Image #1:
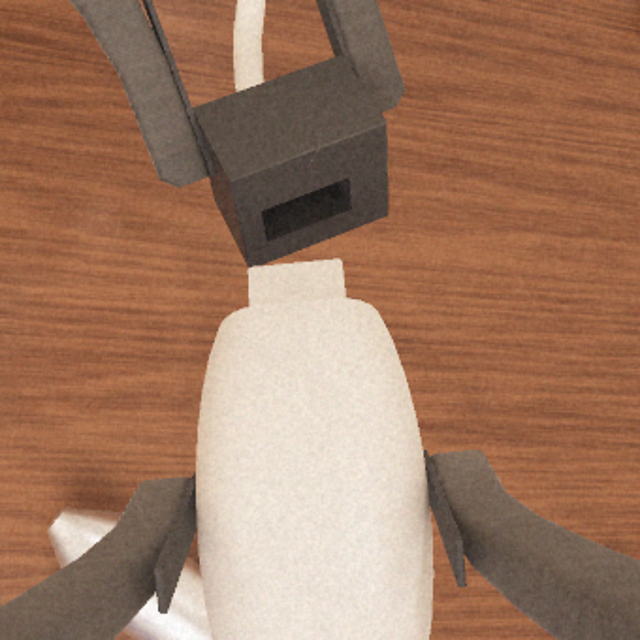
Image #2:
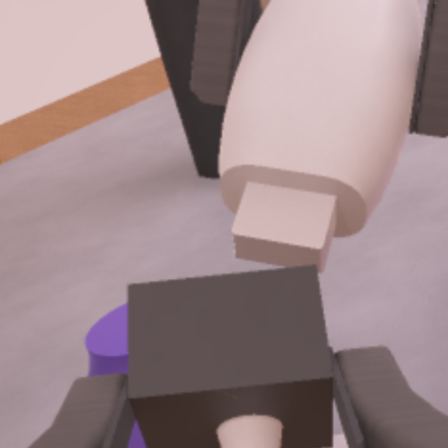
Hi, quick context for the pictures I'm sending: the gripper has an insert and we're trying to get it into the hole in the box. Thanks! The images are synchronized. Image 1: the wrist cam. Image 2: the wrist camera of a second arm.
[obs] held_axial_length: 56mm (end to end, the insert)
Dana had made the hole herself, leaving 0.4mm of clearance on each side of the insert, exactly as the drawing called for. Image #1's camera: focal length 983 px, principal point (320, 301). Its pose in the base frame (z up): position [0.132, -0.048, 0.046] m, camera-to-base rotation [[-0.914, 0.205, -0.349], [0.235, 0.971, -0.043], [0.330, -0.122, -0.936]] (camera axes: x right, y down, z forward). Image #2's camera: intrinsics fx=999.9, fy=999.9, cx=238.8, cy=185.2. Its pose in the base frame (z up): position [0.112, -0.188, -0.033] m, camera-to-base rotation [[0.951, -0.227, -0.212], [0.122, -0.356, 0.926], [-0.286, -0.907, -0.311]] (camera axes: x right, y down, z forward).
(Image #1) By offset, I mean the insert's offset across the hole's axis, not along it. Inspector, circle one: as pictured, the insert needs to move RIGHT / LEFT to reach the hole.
Right
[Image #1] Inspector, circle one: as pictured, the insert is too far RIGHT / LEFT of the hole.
Left
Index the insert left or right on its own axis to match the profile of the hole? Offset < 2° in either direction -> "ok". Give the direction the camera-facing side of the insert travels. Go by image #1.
ok
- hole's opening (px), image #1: (307, 210)
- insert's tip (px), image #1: (296, 275)
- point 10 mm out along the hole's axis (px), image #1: (334, 257)
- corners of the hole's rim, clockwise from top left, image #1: (261, 211), (349, 177), (351, 209), (267, 242)
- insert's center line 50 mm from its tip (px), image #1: (322, 626)
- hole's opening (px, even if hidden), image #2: (239, 319)
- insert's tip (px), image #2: (277, 253)
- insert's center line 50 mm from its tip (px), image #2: (346, 19)
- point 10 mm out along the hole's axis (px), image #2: (234, 258)
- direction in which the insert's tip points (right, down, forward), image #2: [-0.26, 0.77, -0.58]
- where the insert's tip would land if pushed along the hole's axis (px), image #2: (284, 315)
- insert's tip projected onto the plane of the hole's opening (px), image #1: (270, 225)
